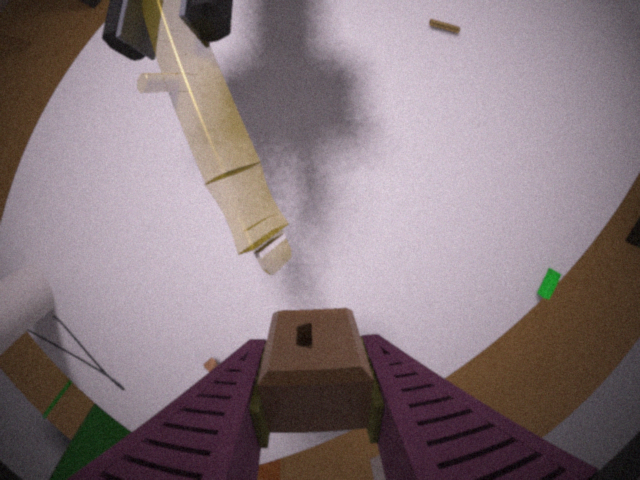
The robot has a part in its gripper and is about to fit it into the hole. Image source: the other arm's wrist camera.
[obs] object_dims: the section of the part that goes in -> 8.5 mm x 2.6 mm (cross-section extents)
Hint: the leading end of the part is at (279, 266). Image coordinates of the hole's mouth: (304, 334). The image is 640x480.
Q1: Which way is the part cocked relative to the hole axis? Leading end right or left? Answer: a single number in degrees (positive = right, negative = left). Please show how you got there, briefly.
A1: Leading end at (279, 266)
50 mm back along its center line: (179, 37)
If it were straight, that would be at (271, 5)
The difference has a component of 94.7 px left
At about 5.17 px/mm, that's 94.7 / 5.17 = 18.3 mm
Its back end leans asin(18.3 / 50) = 21° that way, so its leading end points right
=> 21
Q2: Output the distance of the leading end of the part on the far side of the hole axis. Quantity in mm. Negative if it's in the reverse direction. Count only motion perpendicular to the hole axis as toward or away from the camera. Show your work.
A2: Leading end at (279, 266), hole at (304, 334)
Gap along the axis ≈ 14.0 mm
Pushed straight in, it lands at (285, 330)
Its miss has a component of 6.0 px away from the camera
Scale that way ≈ 2.72 px/mm
Offset = 6.0 / 2.72 = 2.2 mm
=> 2.2
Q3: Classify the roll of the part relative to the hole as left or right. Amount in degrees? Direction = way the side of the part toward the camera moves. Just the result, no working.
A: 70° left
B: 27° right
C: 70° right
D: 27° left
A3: D
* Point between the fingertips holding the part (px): (165, 41)
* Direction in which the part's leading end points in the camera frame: [0.40, 0.89, 0.24]
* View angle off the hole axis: 55°
